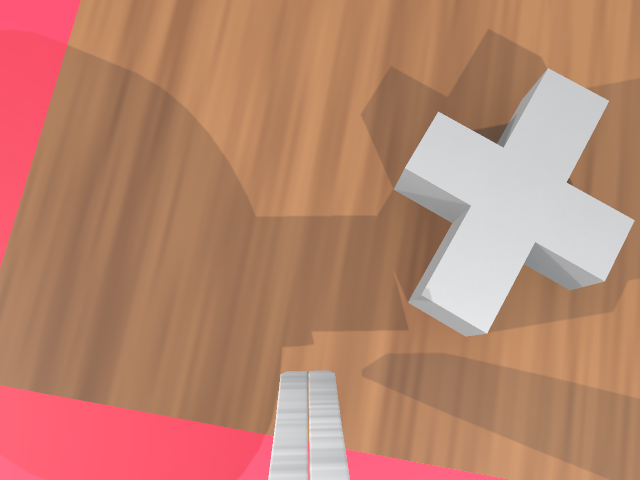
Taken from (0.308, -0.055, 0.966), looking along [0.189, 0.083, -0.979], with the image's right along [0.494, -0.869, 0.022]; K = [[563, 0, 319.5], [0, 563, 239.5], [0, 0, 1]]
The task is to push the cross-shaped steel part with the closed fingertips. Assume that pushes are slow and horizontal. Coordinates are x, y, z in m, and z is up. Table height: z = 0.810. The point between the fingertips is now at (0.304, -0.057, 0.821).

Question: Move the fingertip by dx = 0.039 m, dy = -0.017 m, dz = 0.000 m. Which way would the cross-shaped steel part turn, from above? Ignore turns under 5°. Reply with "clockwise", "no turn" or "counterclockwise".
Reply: no turn
